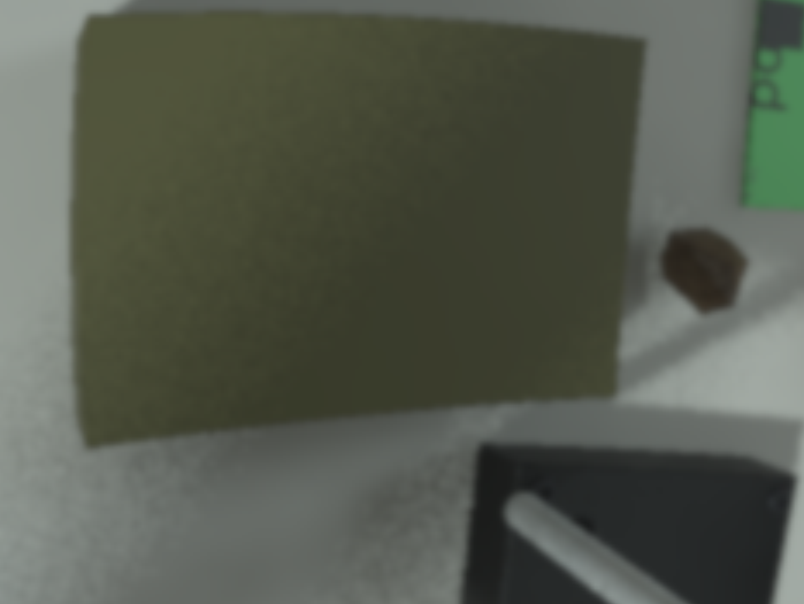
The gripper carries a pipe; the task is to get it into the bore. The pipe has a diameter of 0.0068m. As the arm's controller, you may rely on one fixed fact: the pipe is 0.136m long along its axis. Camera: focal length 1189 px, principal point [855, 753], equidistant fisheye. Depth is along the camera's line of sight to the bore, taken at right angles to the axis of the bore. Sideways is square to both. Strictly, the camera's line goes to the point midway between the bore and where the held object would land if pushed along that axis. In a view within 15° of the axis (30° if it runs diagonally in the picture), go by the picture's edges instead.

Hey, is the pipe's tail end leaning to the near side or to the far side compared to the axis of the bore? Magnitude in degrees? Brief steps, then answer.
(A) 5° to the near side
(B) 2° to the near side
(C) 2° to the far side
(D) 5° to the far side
If it were straight, the pipe would be seen about 29° from end-on
It's seen about 31° from end-on
Its tail end leans 31 - 29 = 2° to the far side, so its tip points to the near side
So: C

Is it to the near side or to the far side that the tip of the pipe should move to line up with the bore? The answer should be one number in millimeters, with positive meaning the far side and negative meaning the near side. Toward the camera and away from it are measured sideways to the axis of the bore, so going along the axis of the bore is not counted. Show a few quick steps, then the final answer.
Tip at [521, 510], bore at [580, 537]
Gap along the axis ≈ 6.8 mm
Pushed straight in, it lands at [507, 501]
Its miss has a component of 80.5 px to the near side
Scale that way ≈ 4.29 px/mm
Offset = 80.5 / 4.29 = 18.8 mm
So: 18.8

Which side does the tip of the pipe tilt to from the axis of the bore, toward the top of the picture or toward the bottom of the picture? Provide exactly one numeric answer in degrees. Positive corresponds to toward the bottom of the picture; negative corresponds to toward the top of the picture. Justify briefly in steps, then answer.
Tip at [521, 510]
30 mm back along its center line: [592, 563]
If it were straight, that would be at [593, 553]
The difference has a component of 8.5 px toward the bottom of the picture
At about 5.88 px/mm, that's 8.5 / 5.88 = 1.4 mm
Its tail end leans asin(1.4 / 30) = 3° that way, so its tip points toward the top of the picture
So: -3
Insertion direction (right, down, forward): [-0.63, -0.41, 0.66]
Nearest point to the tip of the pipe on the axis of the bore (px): [595, 546]
